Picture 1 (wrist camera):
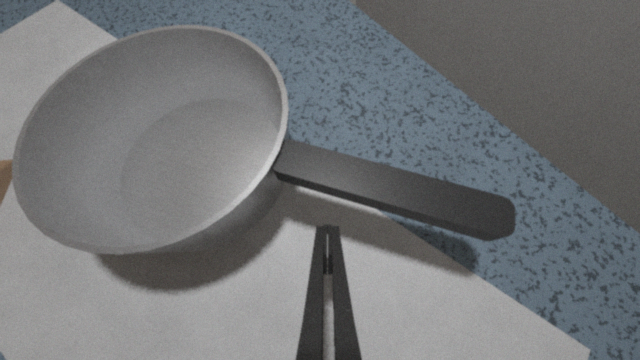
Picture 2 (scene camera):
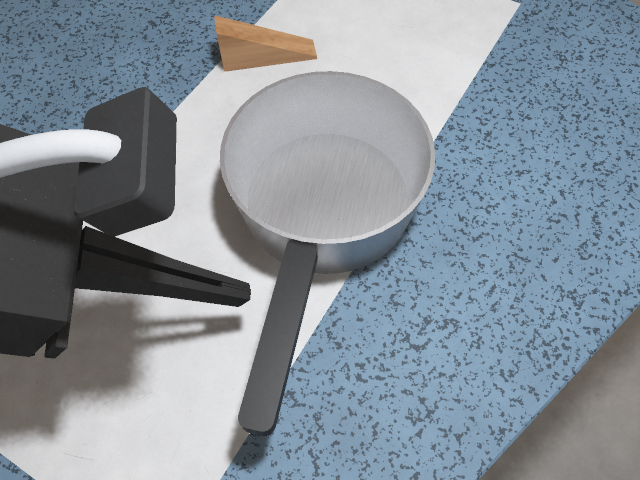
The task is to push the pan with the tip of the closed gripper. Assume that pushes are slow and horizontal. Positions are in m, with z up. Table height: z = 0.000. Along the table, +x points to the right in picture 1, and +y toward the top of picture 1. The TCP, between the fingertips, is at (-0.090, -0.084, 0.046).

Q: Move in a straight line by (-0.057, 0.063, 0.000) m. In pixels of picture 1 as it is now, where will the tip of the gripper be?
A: (242, 141)

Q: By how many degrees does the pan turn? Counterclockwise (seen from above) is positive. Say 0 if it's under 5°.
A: 14

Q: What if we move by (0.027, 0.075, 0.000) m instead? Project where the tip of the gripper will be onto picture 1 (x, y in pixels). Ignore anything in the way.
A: (366, 124)

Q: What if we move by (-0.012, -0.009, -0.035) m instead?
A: (310, 257)

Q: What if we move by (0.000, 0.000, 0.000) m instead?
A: (327, 233)

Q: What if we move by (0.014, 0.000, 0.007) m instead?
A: (352, 231)

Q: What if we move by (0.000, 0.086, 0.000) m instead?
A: (326, 111)

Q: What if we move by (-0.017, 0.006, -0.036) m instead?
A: (303, 234)
